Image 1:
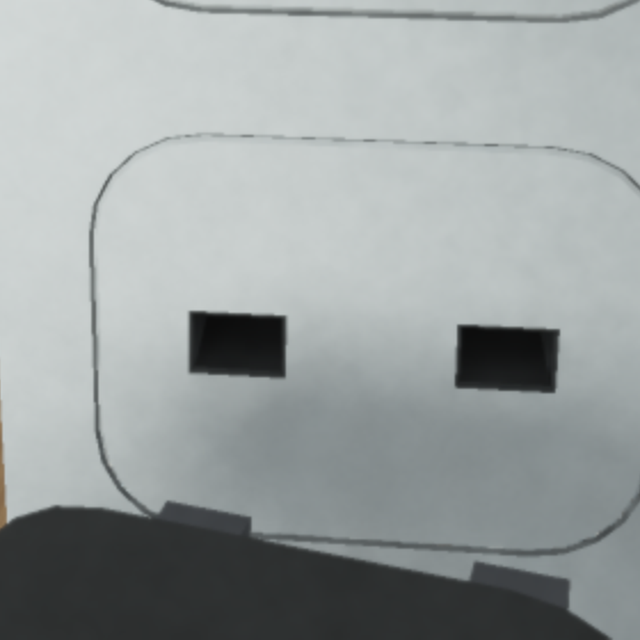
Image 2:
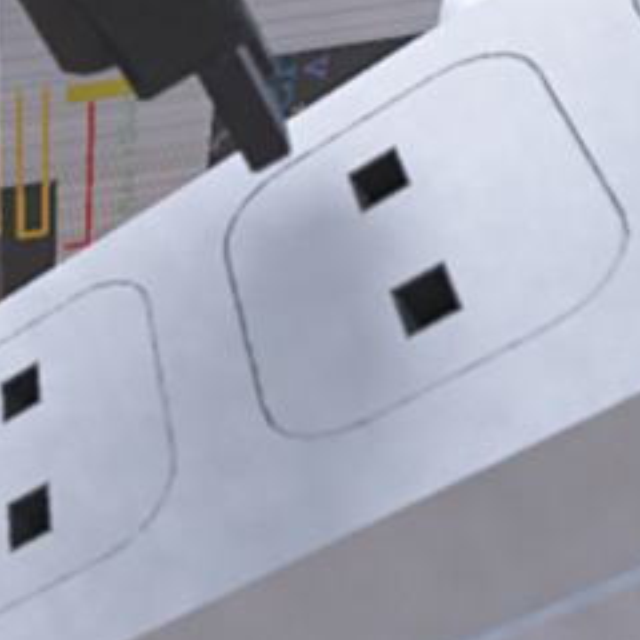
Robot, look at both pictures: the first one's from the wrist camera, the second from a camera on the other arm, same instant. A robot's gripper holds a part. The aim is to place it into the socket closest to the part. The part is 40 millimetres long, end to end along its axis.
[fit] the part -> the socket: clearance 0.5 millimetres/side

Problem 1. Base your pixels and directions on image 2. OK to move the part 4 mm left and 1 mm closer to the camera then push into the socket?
No. That move goes the wrong way. Tilt the part's rear end 4.8° left and 11.4° closer to the camera, pivoting on its leading end. Shift the part 4 mm right and 1 mm closer to the camera. Then guide it straight in.
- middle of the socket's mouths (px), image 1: [370, 351]
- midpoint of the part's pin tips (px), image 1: [361, 560]
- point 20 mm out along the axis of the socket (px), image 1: [365, 501]
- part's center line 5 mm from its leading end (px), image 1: [343, 603]
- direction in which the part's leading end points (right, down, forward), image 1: [0.31, -0.21, 0.93]
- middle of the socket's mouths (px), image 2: [400, 236]
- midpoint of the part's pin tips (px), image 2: [265, 113]
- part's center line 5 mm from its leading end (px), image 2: [240, 68]
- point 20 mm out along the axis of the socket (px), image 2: [308, 93]
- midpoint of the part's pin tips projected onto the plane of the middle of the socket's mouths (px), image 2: [362, 256]
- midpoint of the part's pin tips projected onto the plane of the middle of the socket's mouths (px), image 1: [367, 397]
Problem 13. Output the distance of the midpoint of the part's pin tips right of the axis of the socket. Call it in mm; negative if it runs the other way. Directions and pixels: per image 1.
0
